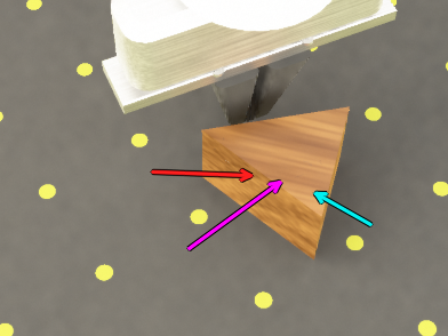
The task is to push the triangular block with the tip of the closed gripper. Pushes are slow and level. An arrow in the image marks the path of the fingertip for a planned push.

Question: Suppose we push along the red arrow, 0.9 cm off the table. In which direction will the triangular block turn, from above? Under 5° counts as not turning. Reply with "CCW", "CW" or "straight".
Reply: CW
